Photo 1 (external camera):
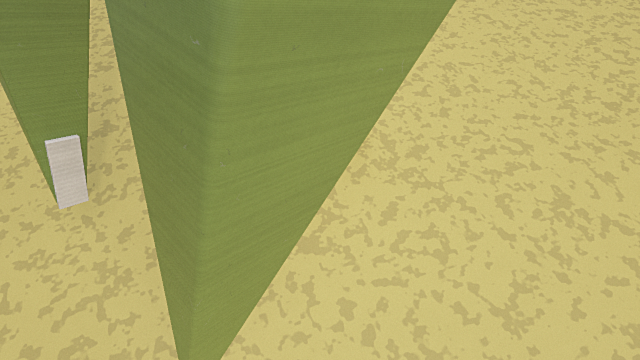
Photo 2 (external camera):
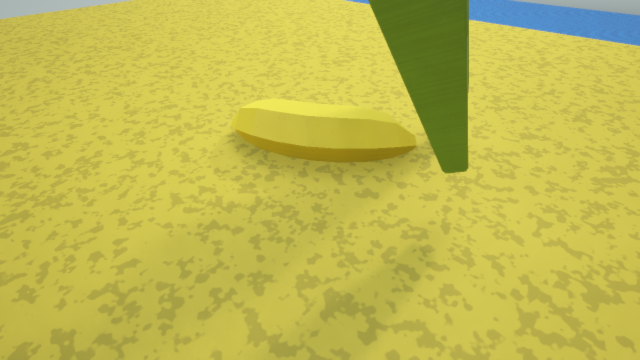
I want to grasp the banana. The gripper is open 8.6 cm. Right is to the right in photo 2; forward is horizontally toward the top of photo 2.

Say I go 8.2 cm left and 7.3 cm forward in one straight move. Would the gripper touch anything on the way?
Yes
